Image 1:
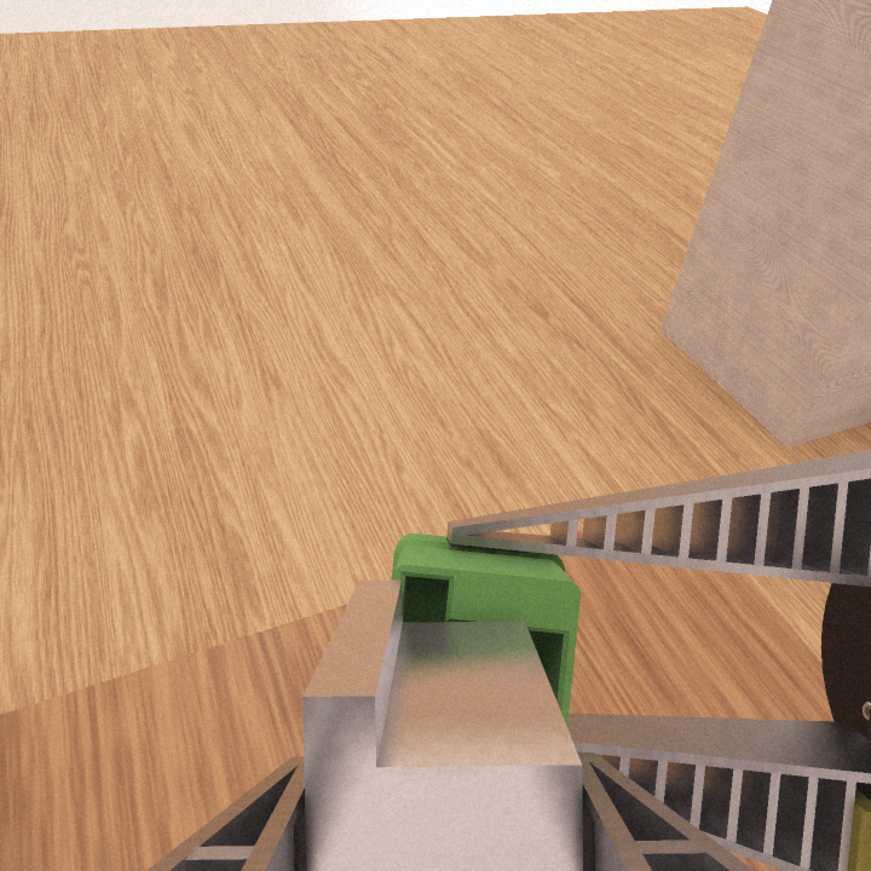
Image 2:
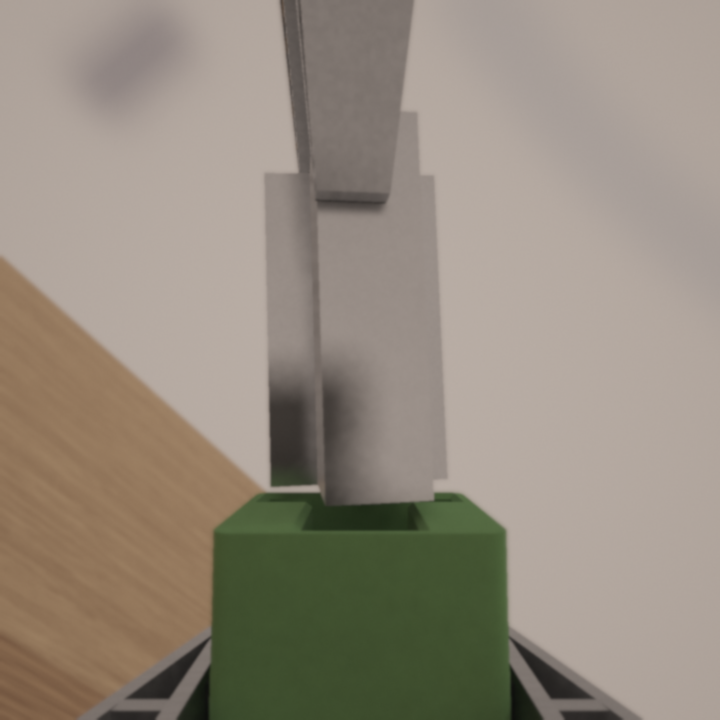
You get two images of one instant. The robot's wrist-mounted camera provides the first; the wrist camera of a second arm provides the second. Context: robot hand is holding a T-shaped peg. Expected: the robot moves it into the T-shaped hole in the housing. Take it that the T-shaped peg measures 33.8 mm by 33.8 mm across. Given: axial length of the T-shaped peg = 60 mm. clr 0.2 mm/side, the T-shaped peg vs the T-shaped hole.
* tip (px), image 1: (442, 661)
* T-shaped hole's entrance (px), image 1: (478, 666)
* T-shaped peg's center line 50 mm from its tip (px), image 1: (443, 788)
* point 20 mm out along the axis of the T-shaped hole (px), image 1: (485, 702)
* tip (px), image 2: (366, 488)
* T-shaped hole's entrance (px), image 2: (360, 508)
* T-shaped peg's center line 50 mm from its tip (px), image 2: (356, 210)
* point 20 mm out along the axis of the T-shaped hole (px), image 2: (360, 385)
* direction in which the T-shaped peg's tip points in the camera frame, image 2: [0.03, 1.00, -0.08]
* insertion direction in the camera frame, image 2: [0.00, 1.00, -0.08]
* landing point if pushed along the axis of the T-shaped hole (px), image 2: (366, 501)
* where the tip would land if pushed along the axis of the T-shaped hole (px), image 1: (442, 657)

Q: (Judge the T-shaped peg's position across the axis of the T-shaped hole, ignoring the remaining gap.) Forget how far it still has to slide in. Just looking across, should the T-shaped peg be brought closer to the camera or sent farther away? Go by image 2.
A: closer

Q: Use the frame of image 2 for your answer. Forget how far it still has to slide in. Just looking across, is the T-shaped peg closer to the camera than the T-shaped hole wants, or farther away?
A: farther away

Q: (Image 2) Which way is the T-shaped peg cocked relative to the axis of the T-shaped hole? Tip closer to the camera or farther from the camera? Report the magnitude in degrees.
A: 0.0 degrees

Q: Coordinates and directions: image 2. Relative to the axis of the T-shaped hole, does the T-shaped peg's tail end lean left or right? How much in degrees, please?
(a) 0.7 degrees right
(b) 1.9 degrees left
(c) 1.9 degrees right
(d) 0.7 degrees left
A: b

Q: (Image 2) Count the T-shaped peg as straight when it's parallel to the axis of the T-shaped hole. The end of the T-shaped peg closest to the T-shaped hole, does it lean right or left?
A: It leans right.

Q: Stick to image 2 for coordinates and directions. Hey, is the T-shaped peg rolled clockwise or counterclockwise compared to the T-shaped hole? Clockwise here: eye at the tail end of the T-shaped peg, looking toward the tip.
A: counterclockwise
